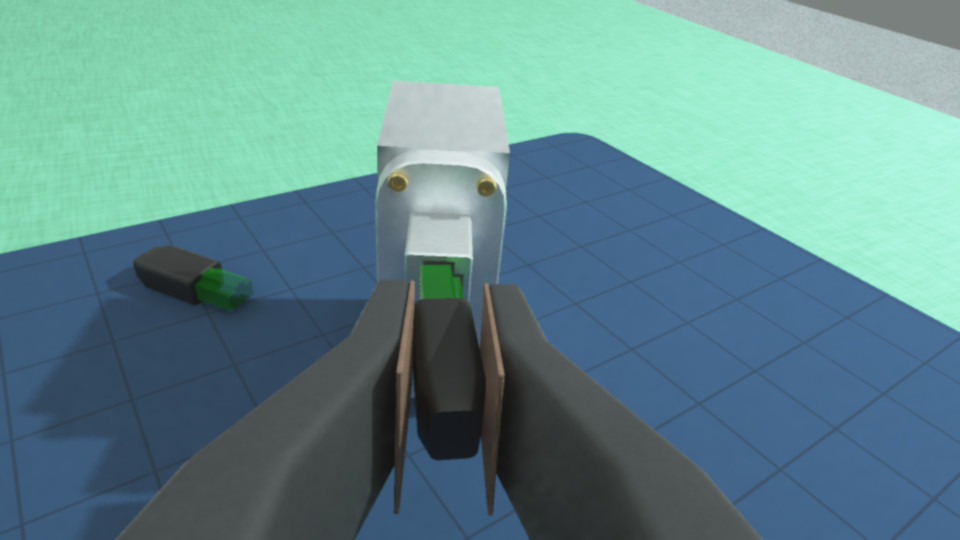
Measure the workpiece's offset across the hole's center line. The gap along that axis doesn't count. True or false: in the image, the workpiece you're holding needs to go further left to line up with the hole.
False
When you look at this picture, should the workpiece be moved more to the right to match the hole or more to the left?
right
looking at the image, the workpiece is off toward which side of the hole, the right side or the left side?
the left side
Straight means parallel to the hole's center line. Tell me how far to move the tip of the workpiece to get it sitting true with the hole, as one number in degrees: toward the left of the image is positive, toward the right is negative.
-6°
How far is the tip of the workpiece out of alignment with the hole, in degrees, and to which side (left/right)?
6 degrees, left
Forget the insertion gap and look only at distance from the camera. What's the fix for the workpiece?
Move it away from the camera.
